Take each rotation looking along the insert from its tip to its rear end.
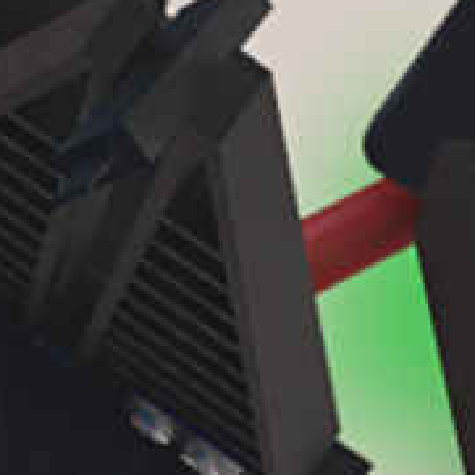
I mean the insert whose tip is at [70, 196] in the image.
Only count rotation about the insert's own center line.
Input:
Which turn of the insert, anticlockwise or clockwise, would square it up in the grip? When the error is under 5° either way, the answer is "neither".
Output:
Anticlockwise
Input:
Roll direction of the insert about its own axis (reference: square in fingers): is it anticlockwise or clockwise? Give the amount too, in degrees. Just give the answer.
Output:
25° clockwise
